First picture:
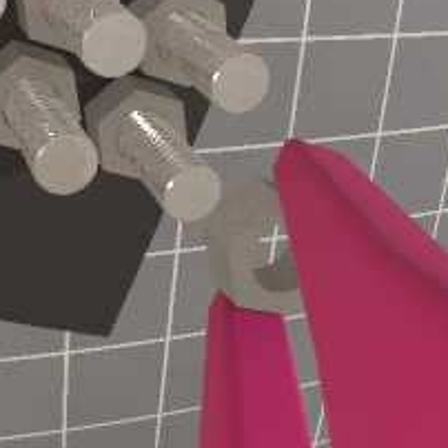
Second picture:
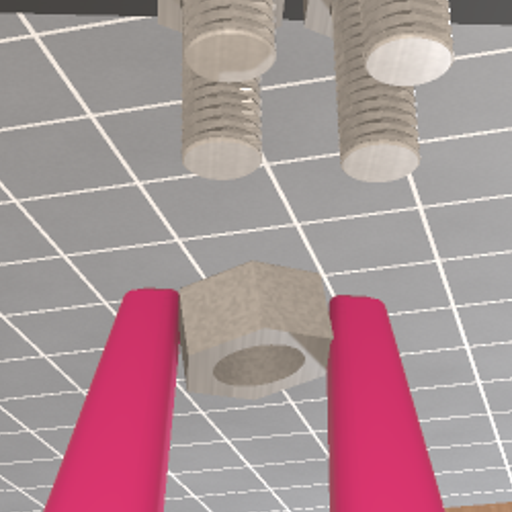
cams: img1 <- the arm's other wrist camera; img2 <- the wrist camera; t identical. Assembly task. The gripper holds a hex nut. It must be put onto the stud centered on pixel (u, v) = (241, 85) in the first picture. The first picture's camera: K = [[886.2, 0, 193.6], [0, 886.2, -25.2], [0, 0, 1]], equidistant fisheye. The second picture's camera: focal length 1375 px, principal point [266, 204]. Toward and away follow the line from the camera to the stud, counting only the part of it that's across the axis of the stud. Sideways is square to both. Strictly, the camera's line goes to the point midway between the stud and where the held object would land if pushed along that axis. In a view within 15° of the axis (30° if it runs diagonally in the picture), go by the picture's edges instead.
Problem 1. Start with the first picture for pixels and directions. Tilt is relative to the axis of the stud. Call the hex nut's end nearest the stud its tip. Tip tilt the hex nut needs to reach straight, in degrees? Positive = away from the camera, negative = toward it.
-7°
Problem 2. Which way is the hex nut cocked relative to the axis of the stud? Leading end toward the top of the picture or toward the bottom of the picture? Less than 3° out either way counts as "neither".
down
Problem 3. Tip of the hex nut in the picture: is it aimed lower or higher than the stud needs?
lower
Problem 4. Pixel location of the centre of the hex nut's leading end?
[259, 234]
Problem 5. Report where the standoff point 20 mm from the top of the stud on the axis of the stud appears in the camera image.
[306, 137]
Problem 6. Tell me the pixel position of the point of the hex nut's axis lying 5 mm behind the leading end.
[275, 247]
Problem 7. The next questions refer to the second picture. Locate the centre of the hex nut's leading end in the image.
[247, 299]
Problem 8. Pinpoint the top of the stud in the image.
[380, 164]
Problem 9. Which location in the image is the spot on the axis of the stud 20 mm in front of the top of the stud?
[391, 316]
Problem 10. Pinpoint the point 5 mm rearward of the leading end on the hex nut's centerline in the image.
[254, 337]
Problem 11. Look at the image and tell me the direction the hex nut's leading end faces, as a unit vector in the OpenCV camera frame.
[-0.16, -0.84, 0.52]
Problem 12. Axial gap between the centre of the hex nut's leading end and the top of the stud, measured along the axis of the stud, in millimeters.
17.2 mm
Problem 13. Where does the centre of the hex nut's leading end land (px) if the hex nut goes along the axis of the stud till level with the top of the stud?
[245, 169]
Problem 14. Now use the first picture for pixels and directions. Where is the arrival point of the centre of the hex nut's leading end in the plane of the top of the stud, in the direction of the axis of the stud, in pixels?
[210, 181]
